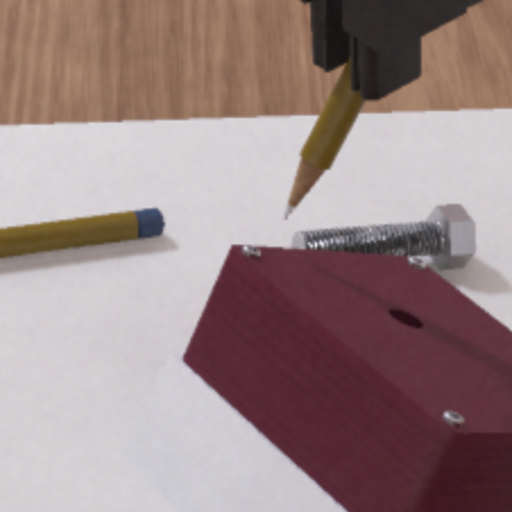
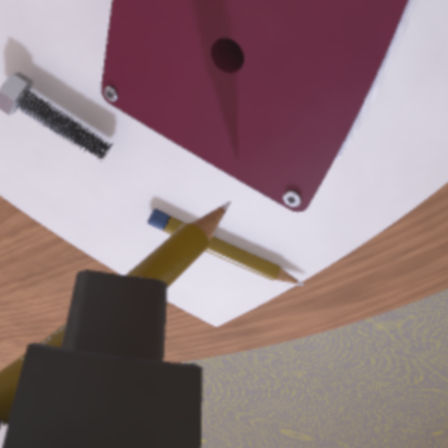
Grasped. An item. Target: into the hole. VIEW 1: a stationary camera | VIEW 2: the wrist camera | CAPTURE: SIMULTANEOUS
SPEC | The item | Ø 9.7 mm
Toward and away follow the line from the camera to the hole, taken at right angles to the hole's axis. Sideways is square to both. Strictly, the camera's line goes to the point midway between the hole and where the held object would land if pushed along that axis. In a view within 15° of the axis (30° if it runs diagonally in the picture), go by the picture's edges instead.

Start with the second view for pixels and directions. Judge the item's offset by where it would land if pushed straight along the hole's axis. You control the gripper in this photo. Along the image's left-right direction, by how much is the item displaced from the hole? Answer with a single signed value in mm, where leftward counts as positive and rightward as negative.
-30.3 mm
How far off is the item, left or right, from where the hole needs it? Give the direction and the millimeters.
30.3 mm right
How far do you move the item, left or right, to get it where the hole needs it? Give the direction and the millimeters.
30.3 mm left
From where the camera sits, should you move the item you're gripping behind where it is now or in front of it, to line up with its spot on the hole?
In front
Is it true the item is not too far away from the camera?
No
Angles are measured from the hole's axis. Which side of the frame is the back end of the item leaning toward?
Left
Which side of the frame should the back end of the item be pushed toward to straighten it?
Right
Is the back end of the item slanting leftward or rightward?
It slants leftward.
